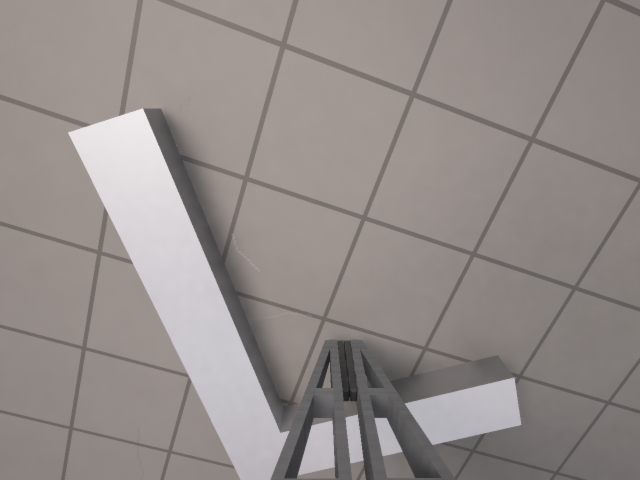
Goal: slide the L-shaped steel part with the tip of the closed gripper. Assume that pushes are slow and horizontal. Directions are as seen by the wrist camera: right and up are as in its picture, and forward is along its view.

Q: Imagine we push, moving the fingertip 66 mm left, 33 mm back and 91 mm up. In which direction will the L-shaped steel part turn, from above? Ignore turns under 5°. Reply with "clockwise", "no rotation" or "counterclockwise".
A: no rotation
